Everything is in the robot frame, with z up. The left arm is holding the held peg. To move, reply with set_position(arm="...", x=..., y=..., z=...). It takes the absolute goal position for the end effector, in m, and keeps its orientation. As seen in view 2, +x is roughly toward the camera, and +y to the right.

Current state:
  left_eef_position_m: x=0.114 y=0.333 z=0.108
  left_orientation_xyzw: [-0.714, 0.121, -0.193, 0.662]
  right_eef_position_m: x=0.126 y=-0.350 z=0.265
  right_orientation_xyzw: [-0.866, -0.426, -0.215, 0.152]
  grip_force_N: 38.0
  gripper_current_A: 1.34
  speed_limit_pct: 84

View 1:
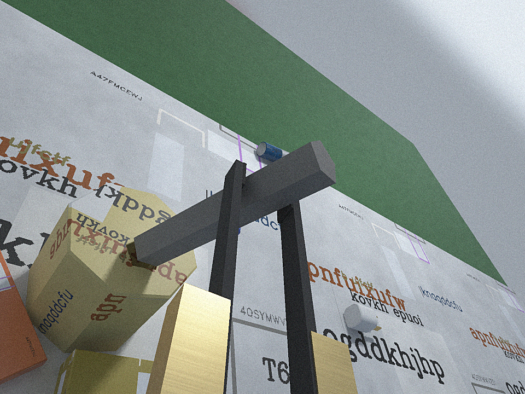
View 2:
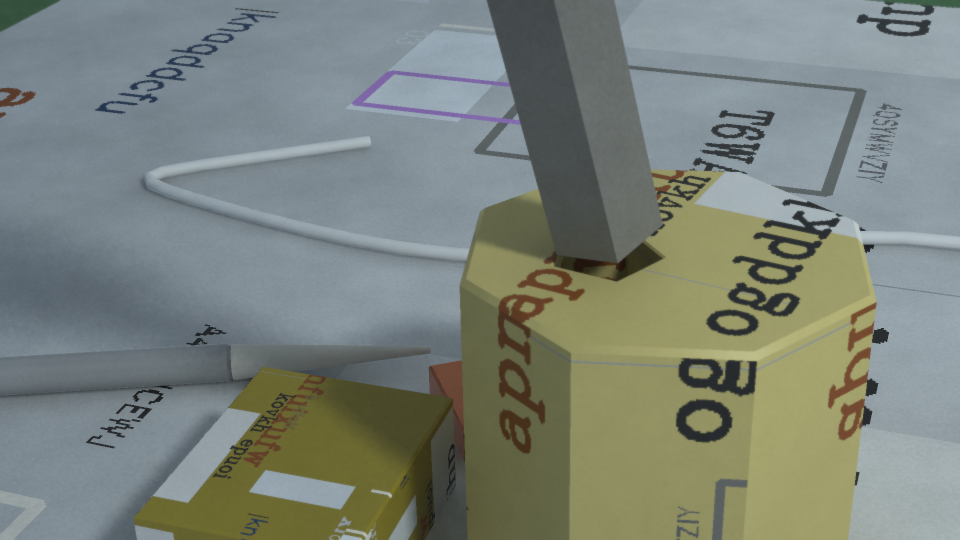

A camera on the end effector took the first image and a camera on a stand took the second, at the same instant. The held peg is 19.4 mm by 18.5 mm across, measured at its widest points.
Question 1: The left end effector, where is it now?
x=0.114 y=0.333 z=0.108
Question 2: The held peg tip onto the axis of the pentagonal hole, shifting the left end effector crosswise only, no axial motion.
set_position(arm="left", x=0.114, y=0.333, z=0.108)
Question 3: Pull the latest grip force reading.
38.0 N
